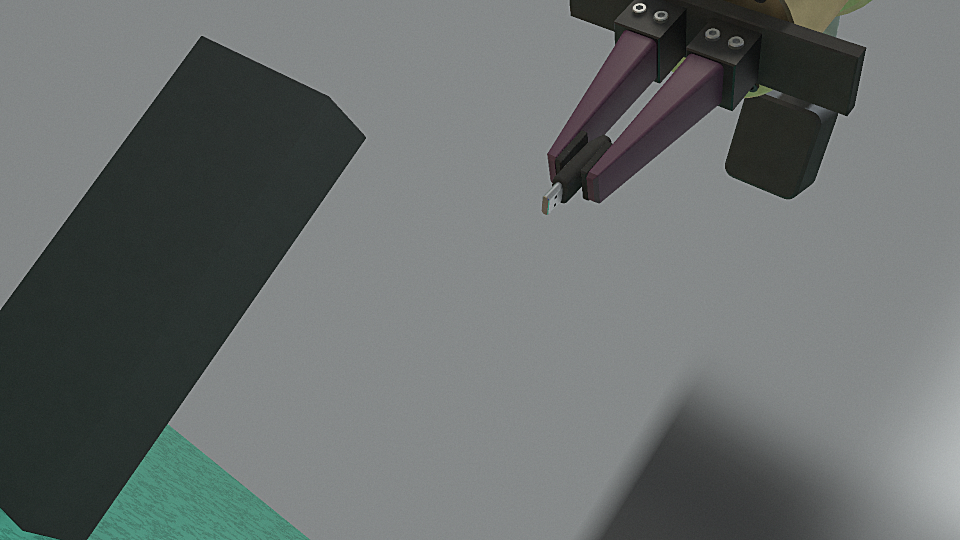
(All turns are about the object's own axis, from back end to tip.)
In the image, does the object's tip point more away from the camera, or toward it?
Toward
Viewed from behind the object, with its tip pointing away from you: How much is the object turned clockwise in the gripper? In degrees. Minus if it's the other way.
-9
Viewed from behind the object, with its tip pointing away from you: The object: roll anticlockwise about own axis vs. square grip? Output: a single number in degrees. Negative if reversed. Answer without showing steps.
9
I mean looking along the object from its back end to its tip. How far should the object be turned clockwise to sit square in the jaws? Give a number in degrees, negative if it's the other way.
9
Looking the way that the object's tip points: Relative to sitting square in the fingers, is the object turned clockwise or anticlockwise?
Anticlockwise
